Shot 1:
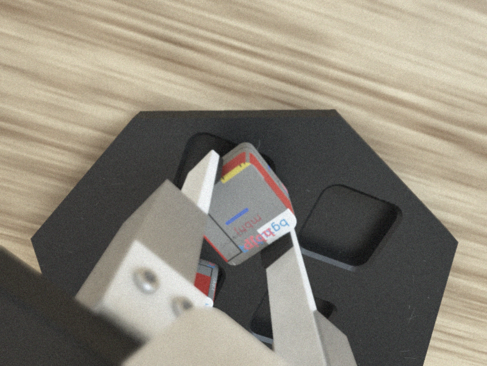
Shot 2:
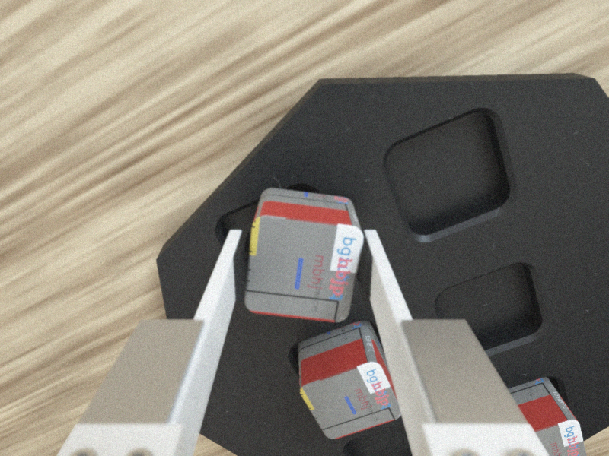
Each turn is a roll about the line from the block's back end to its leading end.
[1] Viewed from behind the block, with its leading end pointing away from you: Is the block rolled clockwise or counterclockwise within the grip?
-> Clockwise

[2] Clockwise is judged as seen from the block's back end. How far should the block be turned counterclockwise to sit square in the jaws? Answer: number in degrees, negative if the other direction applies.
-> 7.6

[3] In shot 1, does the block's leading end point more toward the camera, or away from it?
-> Away

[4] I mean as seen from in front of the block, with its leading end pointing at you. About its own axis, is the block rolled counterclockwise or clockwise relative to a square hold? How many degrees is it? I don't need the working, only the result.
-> Counterclockwise, 7.6°
